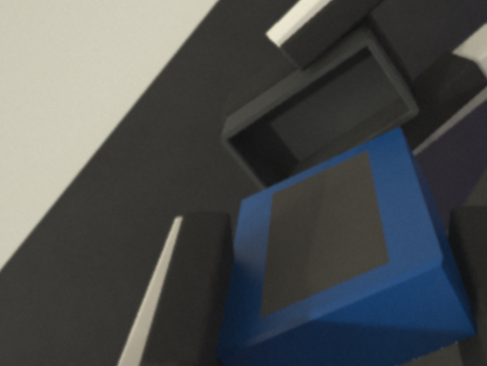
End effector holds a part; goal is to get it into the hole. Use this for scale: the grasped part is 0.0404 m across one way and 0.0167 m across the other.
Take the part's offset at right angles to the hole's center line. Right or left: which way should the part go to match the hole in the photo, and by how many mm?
Left, 3.0 mm

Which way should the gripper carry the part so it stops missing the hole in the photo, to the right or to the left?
It should carry it to the left.

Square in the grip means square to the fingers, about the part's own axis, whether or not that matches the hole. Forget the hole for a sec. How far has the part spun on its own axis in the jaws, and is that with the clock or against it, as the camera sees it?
26 degrees against the clock

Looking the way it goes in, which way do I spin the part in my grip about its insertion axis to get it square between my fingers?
Clockwise

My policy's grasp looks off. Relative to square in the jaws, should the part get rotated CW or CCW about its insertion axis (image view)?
CW

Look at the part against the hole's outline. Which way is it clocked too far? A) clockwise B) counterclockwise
A

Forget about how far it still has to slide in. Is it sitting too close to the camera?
No

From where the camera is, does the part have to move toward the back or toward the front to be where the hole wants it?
front

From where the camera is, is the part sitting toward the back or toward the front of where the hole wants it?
back
